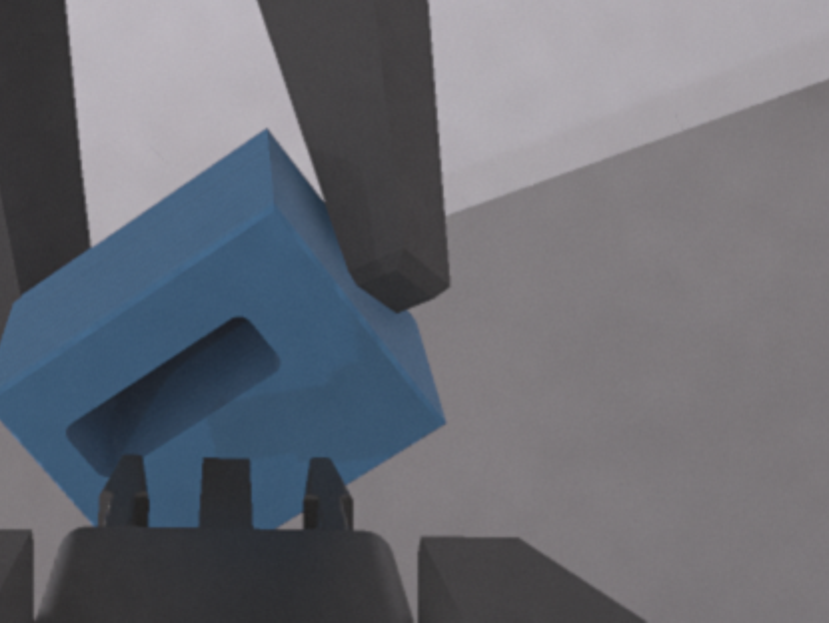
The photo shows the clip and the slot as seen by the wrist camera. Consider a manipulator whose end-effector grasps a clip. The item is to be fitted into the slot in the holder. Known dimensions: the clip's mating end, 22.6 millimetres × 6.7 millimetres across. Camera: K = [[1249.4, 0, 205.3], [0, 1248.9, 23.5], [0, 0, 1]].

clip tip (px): (226, 491)
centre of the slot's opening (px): (172, 398)
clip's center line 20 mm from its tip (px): (225, 584)
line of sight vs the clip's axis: 20.4 deg
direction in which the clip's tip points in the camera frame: [0.02, 0.00, 1.00]
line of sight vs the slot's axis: 32.4 deg
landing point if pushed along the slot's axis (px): (225, 423)
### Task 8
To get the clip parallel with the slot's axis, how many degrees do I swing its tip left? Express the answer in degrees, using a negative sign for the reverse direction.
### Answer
0.8
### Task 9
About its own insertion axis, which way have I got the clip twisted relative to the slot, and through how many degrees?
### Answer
Clockwise, through 36.8 degrees.
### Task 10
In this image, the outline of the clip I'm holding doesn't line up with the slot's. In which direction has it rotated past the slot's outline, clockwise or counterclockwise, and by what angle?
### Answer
Clockwise, 36.8°.
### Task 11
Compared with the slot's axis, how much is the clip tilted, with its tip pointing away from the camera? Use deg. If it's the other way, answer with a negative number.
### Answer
15.7
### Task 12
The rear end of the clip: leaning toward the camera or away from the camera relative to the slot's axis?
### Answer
toward
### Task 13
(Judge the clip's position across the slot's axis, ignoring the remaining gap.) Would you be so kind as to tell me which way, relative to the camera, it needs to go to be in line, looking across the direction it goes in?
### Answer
Toward the camera
